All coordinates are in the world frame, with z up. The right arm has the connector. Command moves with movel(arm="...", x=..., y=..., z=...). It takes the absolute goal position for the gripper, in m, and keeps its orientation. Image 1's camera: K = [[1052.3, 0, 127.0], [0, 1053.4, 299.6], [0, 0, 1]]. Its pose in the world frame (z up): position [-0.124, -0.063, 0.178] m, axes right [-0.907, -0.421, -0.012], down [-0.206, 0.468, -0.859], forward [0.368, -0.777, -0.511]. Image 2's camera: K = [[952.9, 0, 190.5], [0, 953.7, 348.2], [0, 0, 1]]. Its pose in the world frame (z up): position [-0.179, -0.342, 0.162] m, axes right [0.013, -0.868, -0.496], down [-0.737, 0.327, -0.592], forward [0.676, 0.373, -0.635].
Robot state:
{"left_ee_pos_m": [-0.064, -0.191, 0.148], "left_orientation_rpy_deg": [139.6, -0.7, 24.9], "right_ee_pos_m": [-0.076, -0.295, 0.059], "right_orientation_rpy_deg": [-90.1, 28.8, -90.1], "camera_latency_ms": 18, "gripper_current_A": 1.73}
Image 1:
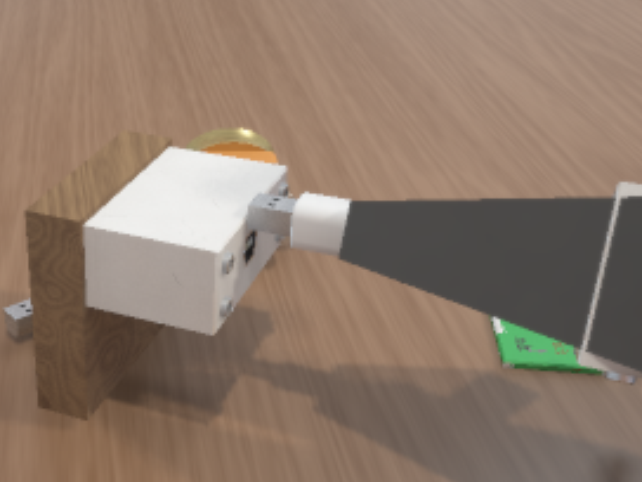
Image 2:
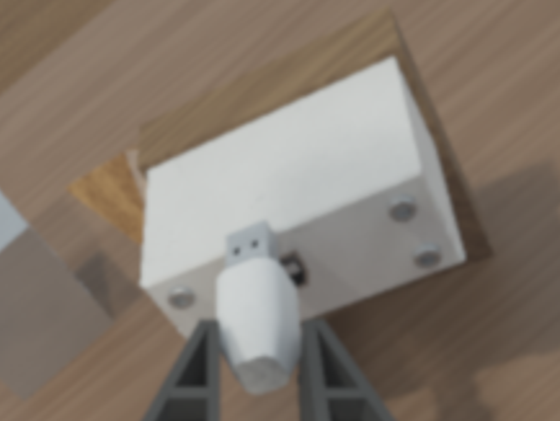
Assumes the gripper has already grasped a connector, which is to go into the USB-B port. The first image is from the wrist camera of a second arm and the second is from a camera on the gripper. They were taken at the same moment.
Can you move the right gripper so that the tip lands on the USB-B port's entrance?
movel(arm="right", x=-0.076, y=-0.296, z=0.049)
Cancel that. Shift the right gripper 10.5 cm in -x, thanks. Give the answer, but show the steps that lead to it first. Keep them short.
Now at [-0.076, -0.295, 0.059]
Move by [-0.105, 0.000, 0.000]
x: -0.076 - 0.105 = -0.181
y: -0.295 + 0.000 = -0.295
z: 0.059 + 0.000 = 0.059
Answer: movel(arm="right", x=-0.181, y=-0.295, z=0.059)
